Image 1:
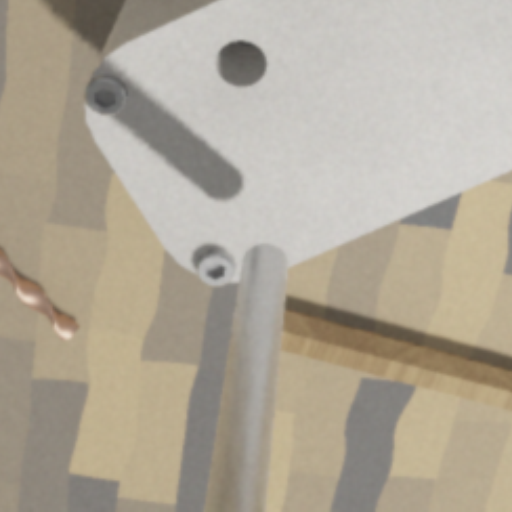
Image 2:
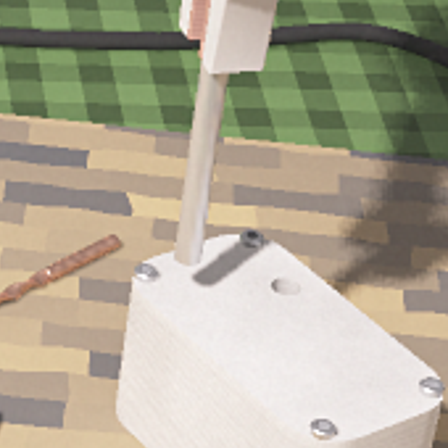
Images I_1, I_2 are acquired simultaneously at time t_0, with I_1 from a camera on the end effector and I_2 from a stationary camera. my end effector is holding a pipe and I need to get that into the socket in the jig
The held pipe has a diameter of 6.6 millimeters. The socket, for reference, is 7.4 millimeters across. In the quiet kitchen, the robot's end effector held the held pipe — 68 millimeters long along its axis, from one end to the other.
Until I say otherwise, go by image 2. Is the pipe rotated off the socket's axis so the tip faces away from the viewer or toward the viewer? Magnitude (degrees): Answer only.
1° toward
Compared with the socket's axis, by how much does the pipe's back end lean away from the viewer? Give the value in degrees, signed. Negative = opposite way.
1
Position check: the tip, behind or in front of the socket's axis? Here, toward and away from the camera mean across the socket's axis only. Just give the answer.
In front
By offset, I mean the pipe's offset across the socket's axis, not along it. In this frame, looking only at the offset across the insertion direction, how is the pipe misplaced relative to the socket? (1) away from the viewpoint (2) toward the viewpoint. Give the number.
2
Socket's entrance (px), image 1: x=241, y=63
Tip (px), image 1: x=265, y=263
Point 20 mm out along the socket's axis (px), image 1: x=229, y=127
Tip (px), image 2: x=187, y=257
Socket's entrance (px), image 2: x=285, y=286
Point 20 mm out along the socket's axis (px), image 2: x=298, y=218
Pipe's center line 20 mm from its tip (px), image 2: x=197, y=187
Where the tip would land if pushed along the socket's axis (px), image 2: x=182, y=295
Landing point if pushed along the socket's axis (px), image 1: x=269, y=222
